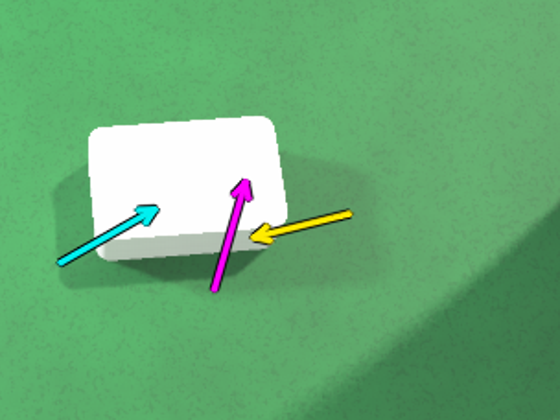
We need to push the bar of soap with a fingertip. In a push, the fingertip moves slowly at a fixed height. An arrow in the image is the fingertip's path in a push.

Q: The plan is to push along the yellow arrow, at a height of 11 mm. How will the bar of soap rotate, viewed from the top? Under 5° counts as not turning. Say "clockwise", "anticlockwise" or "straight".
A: clockwise
